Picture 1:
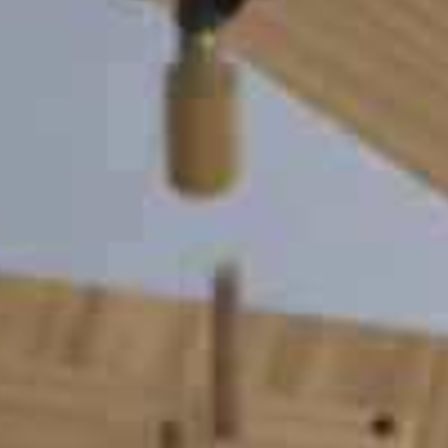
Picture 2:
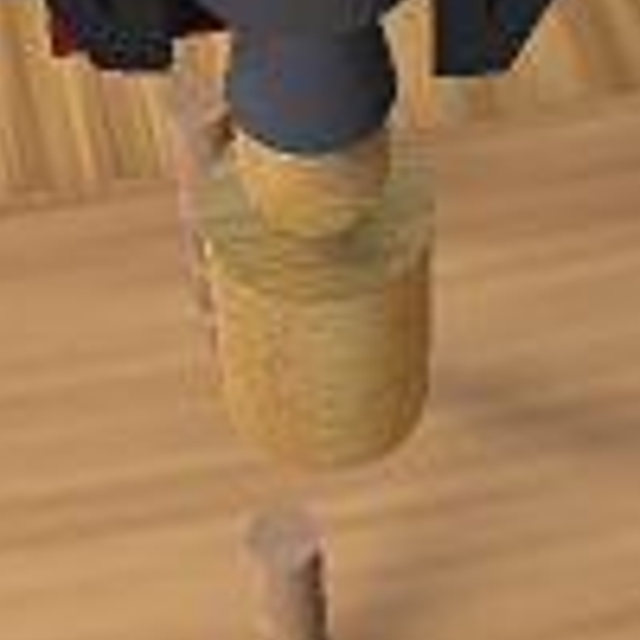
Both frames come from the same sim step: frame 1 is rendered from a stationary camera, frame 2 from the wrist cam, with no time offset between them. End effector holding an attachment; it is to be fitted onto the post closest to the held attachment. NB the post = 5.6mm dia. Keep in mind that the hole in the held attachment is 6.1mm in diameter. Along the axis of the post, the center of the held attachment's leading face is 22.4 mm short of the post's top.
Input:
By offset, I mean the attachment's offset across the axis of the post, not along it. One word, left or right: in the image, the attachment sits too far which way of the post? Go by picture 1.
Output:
left
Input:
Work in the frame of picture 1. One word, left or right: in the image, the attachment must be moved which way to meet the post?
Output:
right
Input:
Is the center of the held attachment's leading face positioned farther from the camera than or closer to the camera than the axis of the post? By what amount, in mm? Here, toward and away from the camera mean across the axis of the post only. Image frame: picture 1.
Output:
0.2 mm farther
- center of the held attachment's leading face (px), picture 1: x=202, y=176
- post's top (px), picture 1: x=226, y=271
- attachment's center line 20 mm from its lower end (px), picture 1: x=201, y=89
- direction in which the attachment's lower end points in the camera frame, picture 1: [-0.02, 0.71, 0.71]
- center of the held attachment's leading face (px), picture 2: x=327, y=383
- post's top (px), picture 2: x=283, y=536
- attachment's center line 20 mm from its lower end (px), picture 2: x=318, y=229
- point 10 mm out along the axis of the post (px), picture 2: x=277, y=481
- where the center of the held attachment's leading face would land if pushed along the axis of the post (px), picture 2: x=335, y=517
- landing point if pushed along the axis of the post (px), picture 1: x=204, y=270
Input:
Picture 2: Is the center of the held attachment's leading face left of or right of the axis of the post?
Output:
right
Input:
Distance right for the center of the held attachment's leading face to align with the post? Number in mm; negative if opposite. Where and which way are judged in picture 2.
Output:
-4.1
